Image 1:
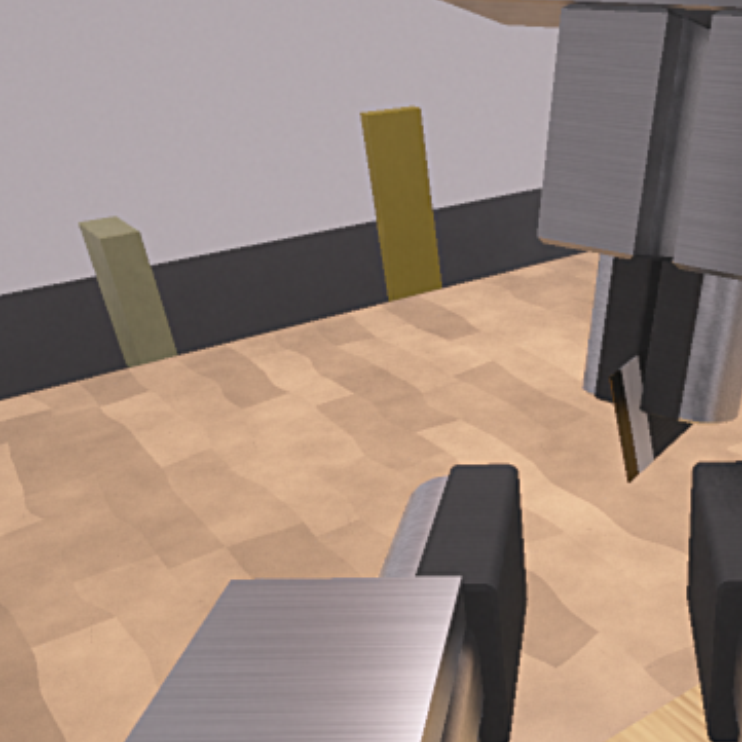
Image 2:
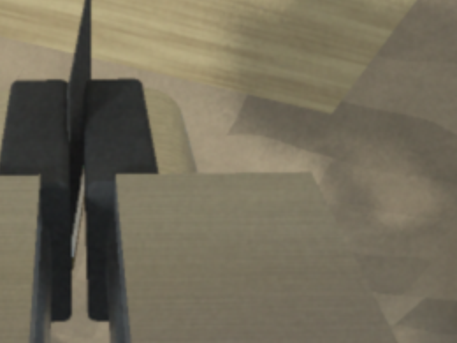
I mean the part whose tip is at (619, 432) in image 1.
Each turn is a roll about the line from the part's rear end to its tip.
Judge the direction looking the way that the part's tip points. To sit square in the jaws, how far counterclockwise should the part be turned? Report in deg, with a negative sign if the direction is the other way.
+8

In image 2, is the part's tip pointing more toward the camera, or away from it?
Away

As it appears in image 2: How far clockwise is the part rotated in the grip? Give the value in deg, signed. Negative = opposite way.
+8

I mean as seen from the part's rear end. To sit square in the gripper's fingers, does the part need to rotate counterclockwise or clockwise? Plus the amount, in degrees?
8° counterclockwise
